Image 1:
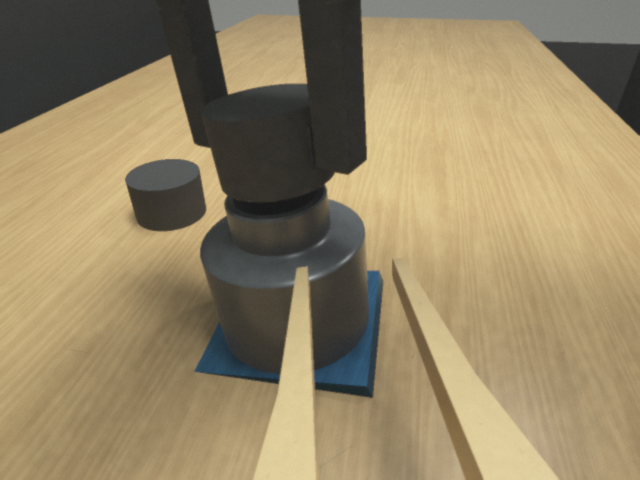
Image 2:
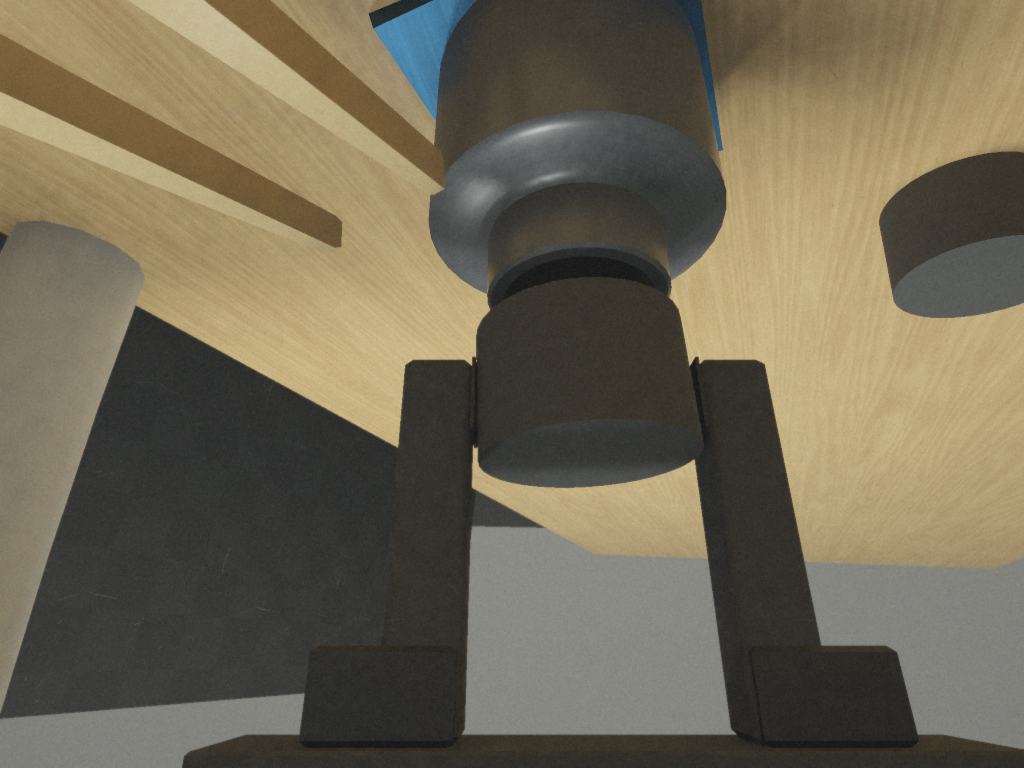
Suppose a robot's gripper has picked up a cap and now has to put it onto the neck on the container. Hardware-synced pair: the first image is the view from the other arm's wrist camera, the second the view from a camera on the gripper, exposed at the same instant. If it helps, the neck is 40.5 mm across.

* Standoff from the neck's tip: 6.4 mm
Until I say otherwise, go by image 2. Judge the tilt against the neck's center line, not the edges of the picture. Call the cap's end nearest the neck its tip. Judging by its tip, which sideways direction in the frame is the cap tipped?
Left
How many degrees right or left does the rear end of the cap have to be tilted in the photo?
2° left.
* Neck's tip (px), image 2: [578, 302]
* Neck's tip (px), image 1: [275, 193]
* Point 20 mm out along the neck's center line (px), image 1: [267, 144]
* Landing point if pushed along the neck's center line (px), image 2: [575, 310]
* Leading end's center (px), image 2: [577, 334]
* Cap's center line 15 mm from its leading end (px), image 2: [582, 396]
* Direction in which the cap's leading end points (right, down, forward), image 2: [-0.04, -0.91, 0.42]
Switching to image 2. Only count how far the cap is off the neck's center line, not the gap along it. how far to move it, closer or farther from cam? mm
closer, 3.2 mm
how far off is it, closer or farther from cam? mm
farther, 3.2 mm
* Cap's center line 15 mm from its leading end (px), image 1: [271, 137]
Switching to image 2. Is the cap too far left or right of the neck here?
left
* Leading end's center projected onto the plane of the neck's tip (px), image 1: [281, 189]
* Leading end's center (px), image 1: [278, 175]
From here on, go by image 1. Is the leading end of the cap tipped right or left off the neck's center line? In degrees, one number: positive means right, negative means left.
+1
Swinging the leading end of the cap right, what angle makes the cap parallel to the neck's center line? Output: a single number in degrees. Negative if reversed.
-1
